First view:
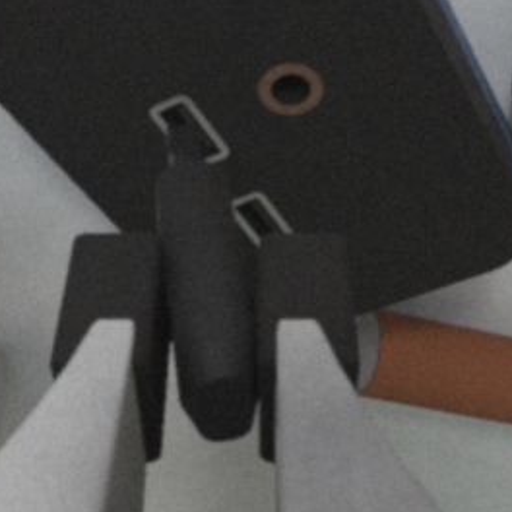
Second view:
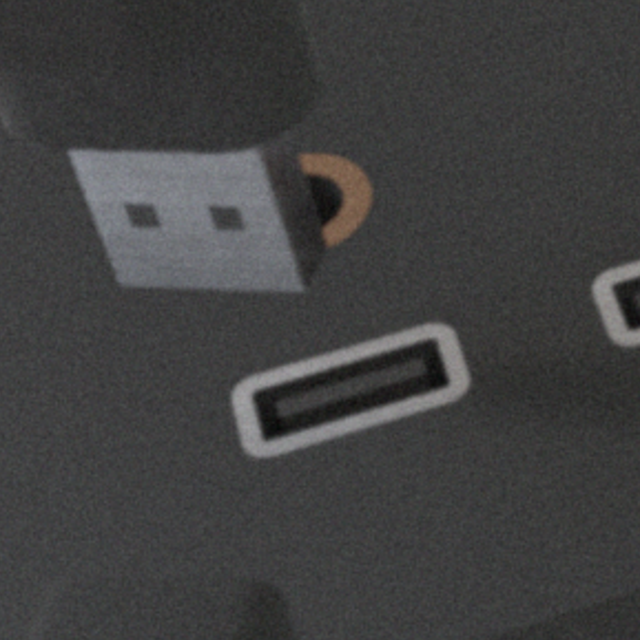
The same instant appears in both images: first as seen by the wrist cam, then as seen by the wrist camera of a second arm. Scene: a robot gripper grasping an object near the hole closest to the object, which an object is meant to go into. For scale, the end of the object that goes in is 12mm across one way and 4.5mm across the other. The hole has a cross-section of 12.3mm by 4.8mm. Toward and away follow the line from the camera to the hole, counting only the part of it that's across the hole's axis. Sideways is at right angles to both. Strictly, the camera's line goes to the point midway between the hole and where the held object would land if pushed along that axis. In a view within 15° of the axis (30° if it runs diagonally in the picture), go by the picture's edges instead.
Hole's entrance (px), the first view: (190, 132)
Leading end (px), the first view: (183, 156)
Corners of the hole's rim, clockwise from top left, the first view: (156, 112), (182, 100), (222, 152), (197, 162)
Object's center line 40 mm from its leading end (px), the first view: (219, 374)
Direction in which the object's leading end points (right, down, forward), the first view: [-0.16, -0.62, 0.77]
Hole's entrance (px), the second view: (351, 389)
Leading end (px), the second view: (225, 269)
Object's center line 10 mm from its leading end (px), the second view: (178, 135)
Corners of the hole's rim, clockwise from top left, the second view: (249, 391), (436, 336), (452, 387), (263, 444)
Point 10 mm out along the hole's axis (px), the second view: (312, 285)
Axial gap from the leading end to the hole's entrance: 11.2 mm
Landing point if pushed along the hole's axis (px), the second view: (273, 385)
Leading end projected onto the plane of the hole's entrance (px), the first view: (187, 107)

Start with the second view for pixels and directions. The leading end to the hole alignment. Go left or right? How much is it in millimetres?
Right, 4.4 mm

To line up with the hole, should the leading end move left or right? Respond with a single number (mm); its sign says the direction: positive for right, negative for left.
4.4

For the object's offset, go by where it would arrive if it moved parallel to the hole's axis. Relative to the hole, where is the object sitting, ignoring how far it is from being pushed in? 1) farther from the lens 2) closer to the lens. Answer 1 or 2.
1

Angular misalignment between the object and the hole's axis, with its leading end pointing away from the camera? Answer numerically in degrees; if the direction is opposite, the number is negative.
-10

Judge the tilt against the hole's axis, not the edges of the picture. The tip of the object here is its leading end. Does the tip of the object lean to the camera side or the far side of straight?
It leans to the camera side, by 10°.

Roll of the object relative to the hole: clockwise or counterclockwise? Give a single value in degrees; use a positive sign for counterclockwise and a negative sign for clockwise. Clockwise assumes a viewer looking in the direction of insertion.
-29

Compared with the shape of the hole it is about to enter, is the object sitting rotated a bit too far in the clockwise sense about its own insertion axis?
Yes
